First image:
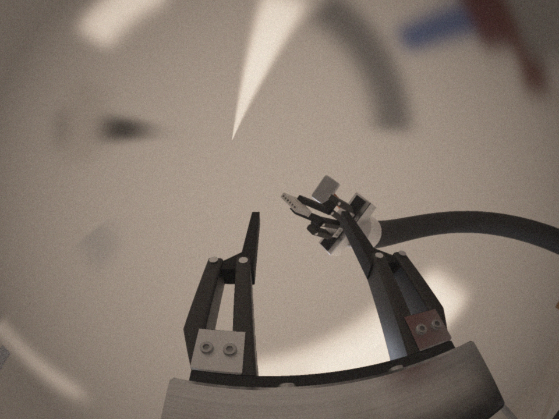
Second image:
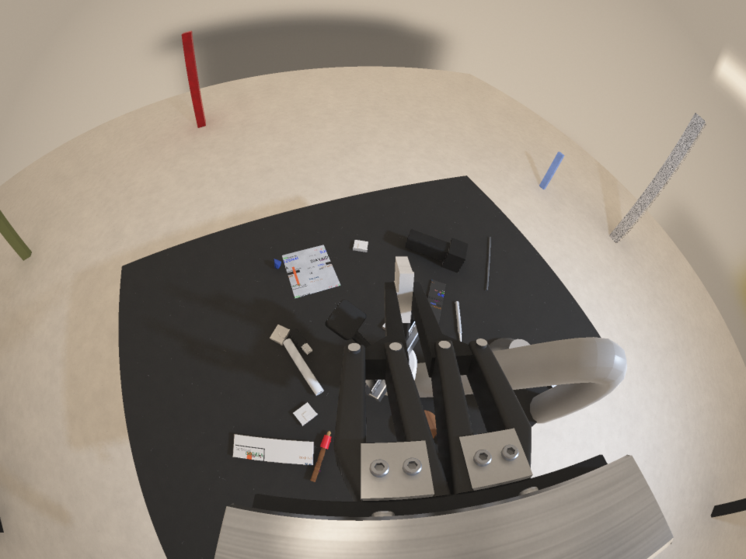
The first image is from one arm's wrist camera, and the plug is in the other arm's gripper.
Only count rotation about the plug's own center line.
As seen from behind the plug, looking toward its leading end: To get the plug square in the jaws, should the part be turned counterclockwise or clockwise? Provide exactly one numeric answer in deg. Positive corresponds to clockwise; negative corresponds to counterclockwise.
0

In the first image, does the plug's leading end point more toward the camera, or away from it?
Toward
